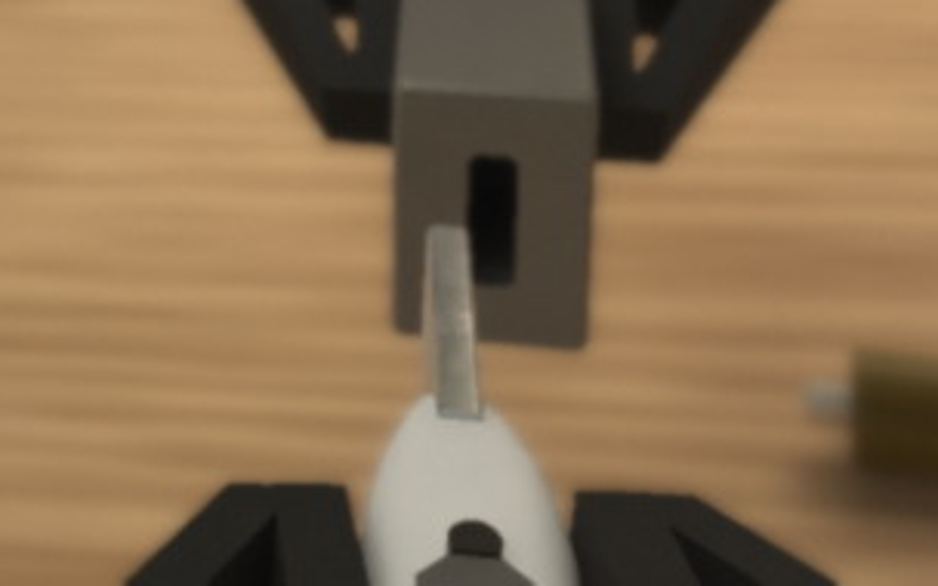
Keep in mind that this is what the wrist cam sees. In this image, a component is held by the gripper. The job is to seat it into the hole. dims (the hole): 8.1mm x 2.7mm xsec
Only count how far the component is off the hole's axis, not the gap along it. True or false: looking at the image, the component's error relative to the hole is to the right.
False
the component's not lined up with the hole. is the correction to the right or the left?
to the right
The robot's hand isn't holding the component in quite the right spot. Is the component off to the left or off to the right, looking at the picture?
It's off to the left.
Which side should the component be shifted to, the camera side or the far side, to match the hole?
The far side, 2.9 mm.
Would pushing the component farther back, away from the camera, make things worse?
No
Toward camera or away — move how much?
2.9 mm away from the camera.
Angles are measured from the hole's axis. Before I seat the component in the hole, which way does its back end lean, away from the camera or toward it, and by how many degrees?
Away from the camera, by 2 degrees.
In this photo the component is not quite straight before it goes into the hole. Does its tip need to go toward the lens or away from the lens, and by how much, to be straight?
Away from the lens, 2°
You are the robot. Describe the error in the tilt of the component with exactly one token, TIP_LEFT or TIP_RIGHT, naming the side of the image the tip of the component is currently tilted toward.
TIP_LEFT
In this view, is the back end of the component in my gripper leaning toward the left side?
No
